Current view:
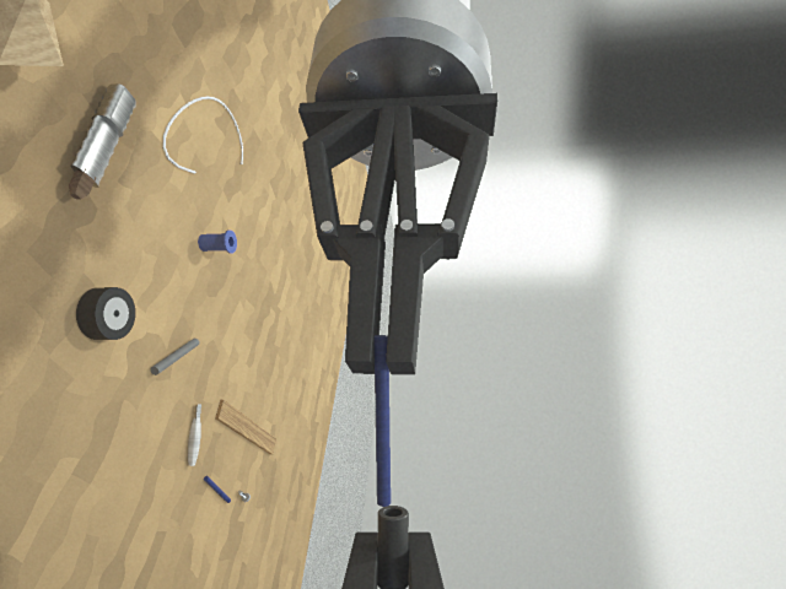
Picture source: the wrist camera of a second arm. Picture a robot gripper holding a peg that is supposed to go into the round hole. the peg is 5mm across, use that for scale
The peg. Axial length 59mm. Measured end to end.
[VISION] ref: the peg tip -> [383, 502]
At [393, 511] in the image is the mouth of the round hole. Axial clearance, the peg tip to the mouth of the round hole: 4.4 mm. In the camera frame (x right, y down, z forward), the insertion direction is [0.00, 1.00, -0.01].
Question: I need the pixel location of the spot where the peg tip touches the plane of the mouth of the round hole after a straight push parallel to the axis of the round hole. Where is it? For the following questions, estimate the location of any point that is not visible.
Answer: [383, 515]
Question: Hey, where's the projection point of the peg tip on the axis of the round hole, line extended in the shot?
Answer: [393, 499]
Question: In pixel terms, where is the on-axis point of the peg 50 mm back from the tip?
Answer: [381, 362]
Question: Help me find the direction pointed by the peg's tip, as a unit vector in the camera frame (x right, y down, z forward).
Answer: [0.01, 1.00, 0.08]
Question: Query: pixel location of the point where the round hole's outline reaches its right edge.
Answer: [402, 511]
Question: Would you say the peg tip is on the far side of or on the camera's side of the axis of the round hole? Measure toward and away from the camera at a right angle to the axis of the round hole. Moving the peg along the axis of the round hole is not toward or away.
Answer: camera's side
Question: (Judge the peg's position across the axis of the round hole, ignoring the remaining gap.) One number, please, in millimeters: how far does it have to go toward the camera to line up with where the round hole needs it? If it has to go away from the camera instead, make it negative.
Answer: -3 mm
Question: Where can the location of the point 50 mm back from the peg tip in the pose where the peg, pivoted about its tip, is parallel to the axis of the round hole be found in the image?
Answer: [384, 360]
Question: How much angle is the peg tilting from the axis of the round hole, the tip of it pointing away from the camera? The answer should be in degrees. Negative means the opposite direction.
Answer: 5.4
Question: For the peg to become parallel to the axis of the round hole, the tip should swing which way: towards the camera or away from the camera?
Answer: towards
